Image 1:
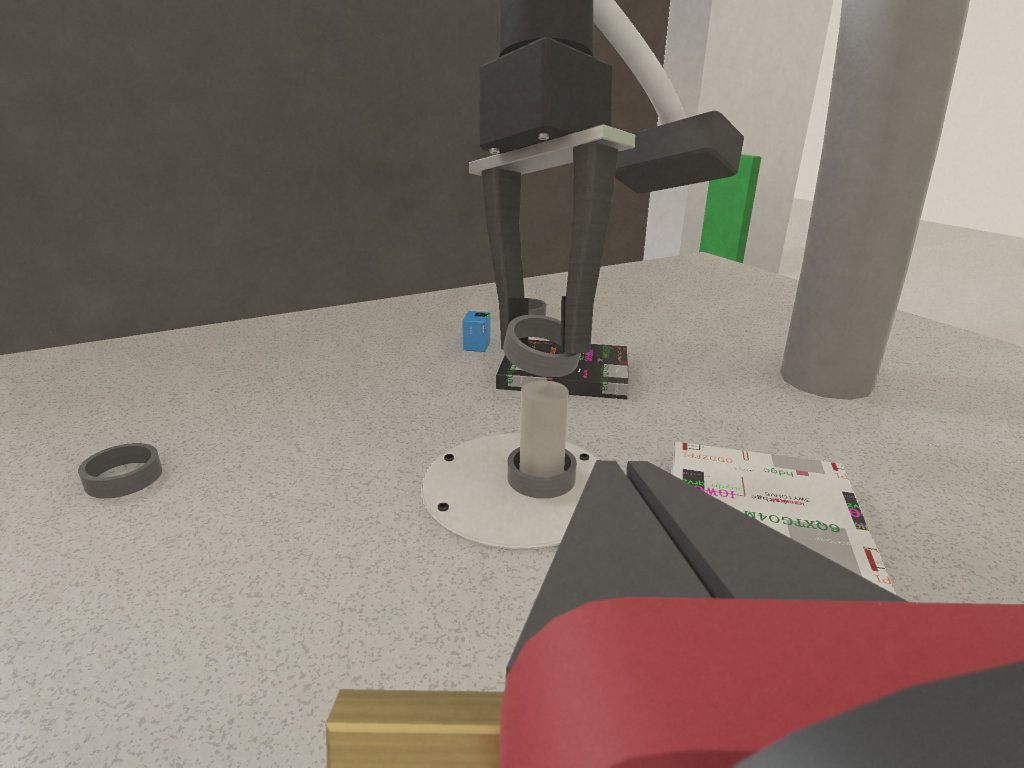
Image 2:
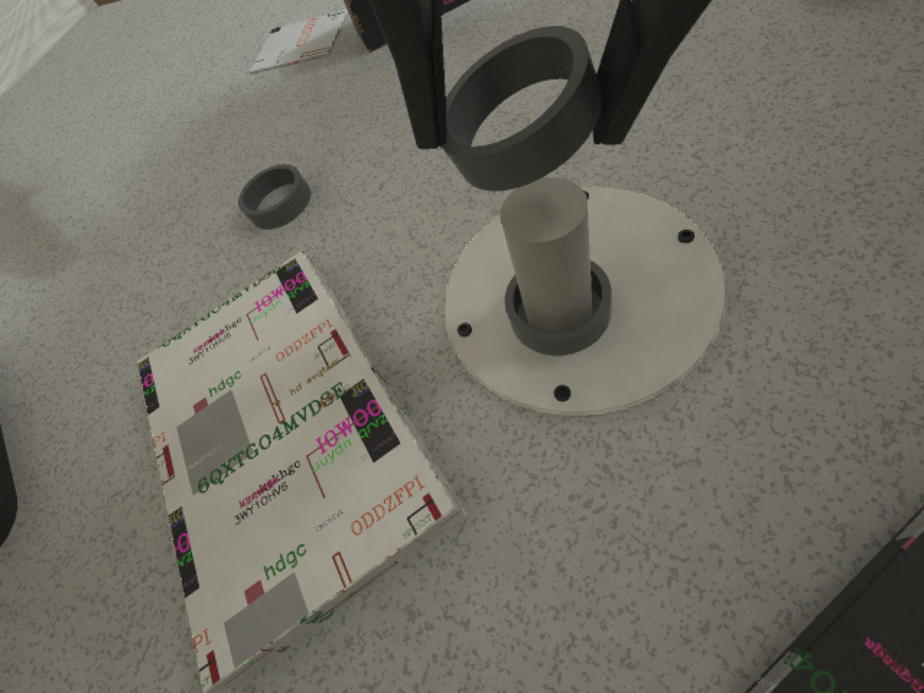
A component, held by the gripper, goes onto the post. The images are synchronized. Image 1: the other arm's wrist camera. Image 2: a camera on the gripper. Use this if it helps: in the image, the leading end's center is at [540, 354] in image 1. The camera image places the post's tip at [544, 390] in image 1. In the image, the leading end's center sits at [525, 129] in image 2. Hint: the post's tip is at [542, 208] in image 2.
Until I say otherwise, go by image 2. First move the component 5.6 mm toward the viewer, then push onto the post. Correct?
Not yet. Tilt the component's upper end 15° to the right, pivoting on its leading end. Then make that move, and slide it straight on.
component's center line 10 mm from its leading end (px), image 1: [545, 338]
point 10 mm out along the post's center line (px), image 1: [545, 373]
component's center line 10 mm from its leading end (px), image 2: [509, 97]
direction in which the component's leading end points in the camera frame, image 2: [0.50, 0.40, 0.76]
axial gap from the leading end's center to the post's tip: 23.1 mm
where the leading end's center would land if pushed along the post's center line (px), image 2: [536, 196]
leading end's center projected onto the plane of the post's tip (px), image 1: [539, 394]
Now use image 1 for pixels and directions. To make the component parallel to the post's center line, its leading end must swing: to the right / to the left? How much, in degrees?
right, 12°
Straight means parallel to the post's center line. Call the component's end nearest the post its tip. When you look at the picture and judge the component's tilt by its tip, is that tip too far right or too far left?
The tip is too far left.
